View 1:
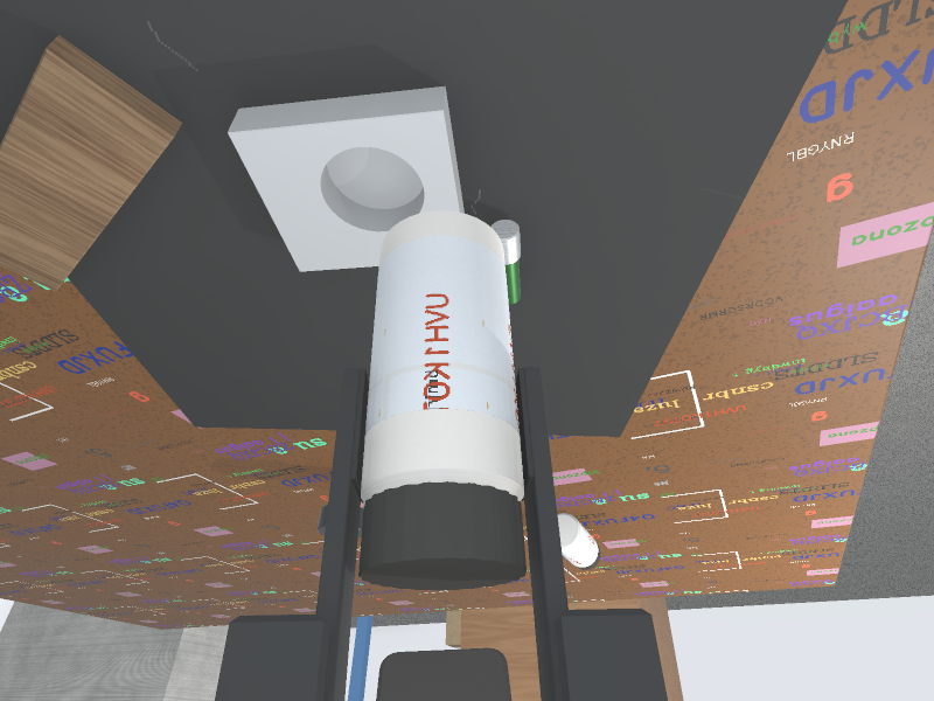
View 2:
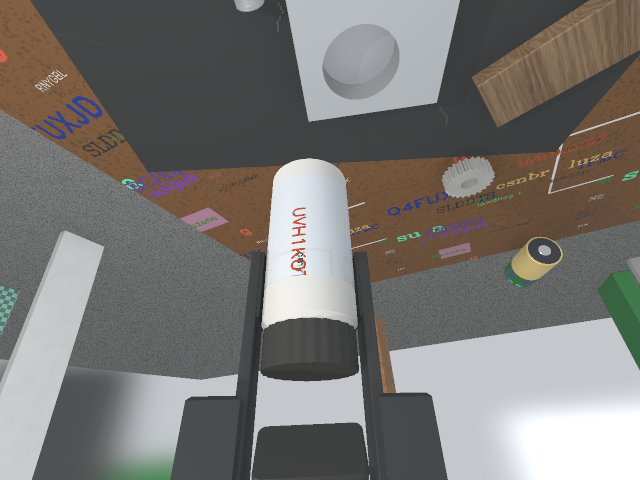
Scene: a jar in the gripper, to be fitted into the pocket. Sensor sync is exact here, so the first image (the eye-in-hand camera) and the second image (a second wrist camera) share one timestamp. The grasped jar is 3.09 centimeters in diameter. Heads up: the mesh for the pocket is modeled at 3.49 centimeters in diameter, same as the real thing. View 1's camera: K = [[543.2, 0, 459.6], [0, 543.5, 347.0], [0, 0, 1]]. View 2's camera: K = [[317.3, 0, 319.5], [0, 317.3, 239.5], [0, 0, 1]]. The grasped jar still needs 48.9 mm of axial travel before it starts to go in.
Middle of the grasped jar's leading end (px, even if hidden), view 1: [442, 251]
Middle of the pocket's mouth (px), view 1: [372, 192]
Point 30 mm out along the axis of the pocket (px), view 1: [360, 255]
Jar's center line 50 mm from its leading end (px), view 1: [442, 434]
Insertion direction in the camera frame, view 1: [0.03, -0.81, 0.58]
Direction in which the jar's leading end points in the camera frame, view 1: [-0.02, -0.84, 0.54]
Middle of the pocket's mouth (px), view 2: [360, 65]
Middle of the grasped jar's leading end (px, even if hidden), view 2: [309, 182]
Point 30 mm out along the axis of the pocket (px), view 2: [370, 109]
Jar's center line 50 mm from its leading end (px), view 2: [309, 289]
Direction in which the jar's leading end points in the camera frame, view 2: [-0.02, -0.84, 0.54]
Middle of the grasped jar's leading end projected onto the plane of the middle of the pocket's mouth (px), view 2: [304, 108]
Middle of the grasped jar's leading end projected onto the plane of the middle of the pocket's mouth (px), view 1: [449, 137]

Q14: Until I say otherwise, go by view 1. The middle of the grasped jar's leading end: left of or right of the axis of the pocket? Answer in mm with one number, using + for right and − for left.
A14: 21.9

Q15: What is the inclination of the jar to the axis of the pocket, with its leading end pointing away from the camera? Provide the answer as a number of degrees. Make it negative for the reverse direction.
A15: -2

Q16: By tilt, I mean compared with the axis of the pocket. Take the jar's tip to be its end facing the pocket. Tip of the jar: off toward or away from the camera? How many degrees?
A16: Toward, 2°

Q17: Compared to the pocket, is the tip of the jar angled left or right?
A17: Left.

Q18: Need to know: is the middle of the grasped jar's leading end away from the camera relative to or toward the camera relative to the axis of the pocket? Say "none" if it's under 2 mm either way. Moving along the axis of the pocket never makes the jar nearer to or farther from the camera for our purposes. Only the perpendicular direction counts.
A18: Toward

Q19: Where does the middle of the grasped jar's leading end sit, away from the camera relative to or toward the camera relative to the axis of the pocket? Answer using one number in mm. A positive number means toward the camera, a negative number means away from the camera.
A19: 25.5
